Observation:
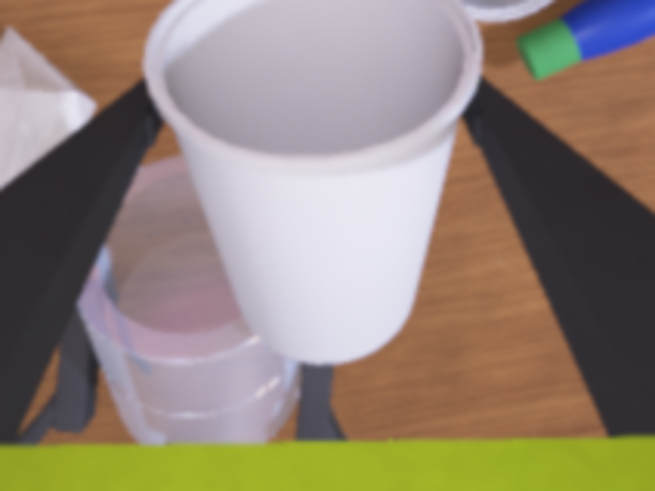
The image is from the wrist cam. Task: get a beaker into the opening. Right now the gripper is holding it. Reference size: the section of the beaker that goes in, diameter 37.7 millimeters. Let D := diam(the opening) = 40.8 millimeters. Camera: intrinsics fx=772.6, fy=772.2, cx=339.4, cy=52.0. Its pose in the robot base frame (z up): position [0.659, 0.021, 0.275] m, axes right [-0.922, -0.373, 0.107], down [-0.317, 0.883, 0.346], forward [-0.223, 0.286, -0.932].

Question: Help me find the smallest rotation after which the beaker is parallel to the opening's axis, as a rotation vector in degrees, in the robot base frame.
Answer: [-5, -3, -3]
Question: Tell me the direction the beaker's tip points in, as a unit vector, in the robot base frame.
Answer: [-0.40, 0.86, -0.32]
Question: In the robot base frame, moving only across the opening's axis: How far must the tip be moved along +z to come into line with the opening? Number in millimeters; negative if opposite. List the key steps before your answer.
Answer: Move right ≈ -28.4 mm, along [-0.93, -0.38, -0.02]
Move farther from the camera ≈ 12.2 mm, along [0.17, -0.37, -0.91]
z: -28.4 × -0.02 + 12.2 × -0.91 = -10.5 mm
So: -10.5
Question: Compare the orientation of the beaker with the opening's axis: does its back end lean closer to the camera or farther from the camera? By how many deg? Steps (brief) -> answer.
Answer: If it were straight, the beaker would be seen about 29° from end-on
It's seen about 35° from end-on
Its back end leans 35 - 29 = 6° farther from the camera, so its tip points closer to the camera
So: 6° farther
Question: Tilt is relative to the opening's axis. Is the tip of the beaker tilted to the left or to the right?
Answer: The tip is tilted to the right.
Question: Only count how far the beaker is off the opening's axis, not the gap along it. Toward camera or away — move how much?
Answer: 12.2 mm away from the camera.
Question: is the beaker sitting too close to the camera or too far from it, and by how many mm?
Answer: too close to the camera, 12.2 mm
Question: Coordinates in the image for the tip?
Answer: (325, 280)
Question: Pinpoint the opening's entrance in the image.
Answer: (192, 246)
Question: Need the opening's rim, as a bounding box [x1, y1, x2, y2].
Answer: [98, 171, 284, 334]
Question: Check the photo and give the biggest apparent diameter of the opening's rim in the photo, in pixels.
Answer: 189
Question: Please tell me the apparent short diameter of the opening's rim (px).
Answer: 158
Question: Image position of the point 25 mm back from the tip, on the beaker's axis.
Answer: (321, 204)
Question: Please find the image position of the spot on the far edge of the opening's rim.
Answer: (194, 172)
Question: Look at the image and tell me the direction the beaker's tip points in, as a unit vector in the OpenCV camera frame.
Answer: [0.02, 0.78, 0.63]
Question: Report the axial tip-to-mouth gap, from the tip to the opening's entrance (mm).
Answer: 2.3
